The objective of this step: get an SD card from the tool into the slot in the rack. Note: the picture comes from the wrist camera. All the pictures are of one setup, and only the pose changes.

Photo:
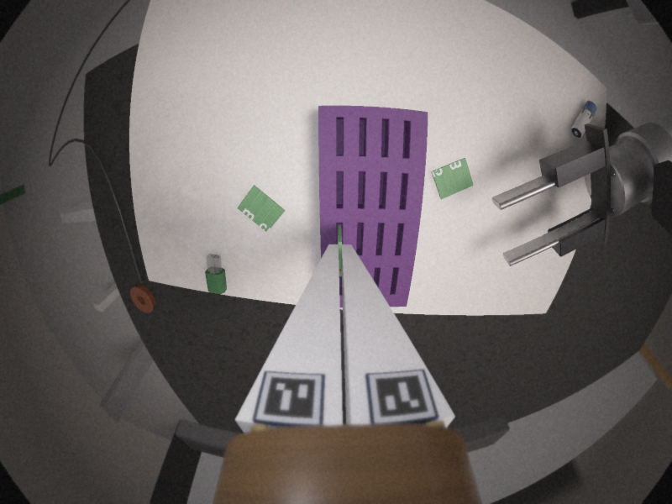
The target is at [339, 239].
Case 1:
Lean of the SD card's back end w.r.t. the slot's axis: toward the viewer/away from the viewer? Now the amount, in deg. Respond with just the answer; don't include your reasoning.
0°
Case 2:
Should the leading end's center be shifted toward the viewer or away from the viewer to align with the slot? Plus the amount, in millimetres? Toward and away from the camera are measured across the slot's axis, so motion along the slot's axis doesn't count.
0.0 mm
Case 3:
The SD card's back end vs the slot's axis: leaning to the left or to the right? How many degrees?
0°
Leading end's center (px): [339, 240]
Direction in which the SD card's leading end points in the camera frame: [0.00, -0.43, 0.90]

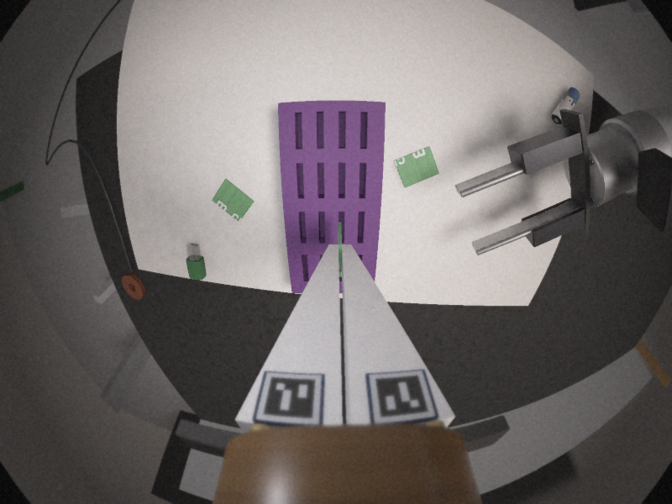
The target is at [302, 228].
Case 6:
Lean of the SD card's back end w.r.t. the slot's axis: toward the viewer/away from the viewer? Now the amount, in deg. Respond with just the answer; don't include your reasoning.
Away, 4°
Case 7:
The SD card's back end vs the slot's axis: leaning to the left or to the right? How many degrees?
0°
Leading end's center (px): [339, 236]
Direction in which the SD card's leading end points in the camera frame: [0.01, -0.53, 0.85]

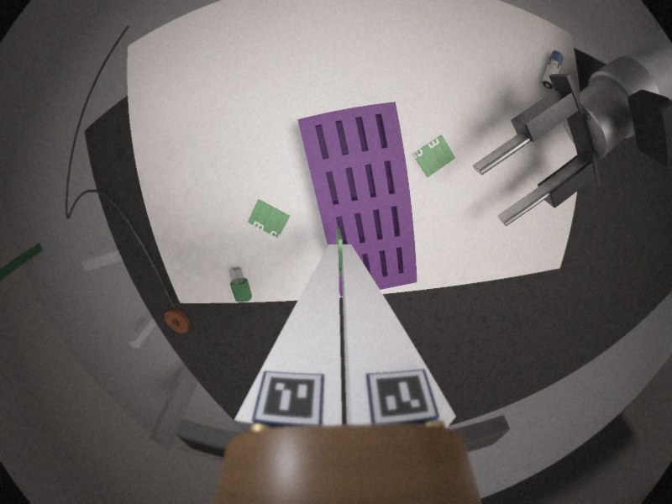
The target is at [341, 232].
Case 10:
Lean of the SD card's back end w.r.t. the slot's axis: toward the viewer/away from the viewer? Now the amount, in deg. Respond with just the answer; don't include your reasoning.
Toward, 6°
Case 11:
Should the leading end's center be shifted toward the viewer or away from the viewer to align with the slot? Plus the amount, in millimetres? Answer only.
Toward, 0.5 mm
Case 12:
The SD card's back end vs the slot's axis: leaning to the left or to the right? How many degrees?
Right, 3°
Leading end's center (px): [337, 243]
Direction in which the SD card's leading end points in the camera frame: [-0.04, -0.33, 0.94]

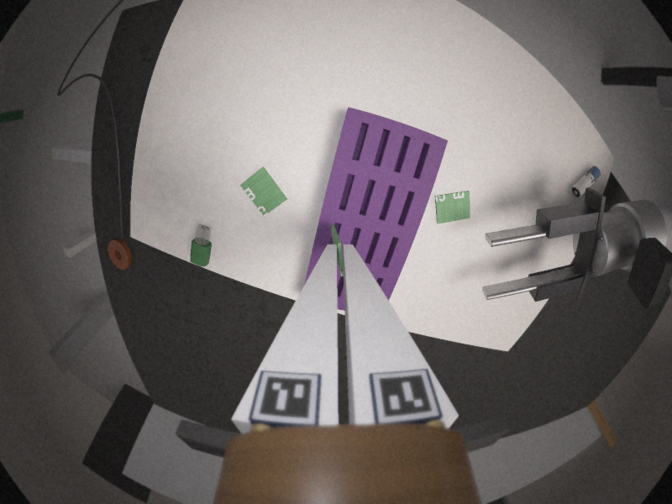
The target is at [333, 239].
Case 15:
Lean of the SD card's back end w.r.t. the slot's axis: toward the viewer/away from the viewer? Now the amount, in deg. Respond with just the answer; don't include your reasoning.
Away, 2°
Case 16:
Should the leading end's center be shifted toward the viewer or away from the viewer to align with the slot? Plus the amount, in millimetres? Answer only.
Away, 2.0 mm
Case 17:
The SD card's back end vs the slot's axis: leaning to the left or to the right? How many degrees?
Right, 8°
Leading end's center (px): [334, 239]
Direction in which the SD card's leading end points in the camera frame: [-0.14, -0.46, 0.88]
